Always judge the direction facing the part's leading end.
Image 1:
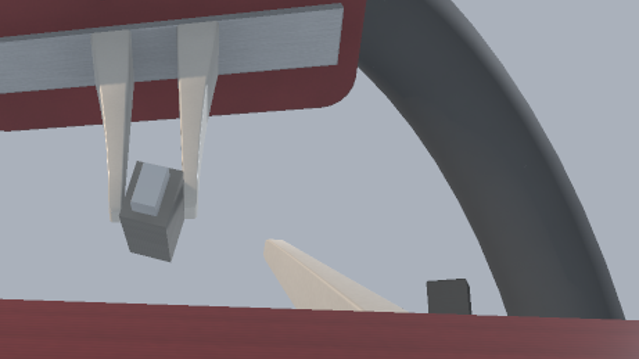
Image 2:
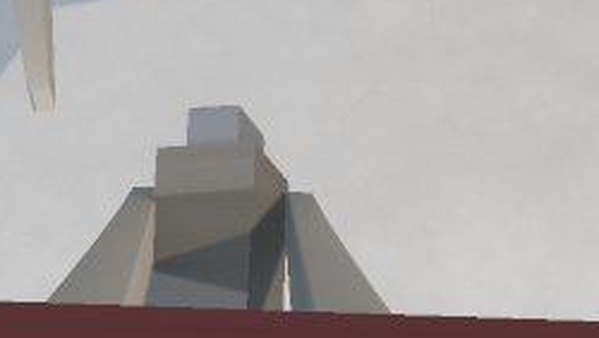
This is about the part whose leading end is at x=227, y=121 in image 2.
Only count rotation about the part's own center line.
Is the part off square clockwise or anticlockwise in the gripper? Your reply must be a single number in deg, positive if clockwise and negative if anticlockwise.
18
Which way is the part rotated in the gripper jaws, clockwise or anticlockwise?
clockwise
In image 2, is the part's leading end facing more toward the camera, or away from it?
away
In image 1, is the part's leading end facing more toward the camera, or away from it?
toward
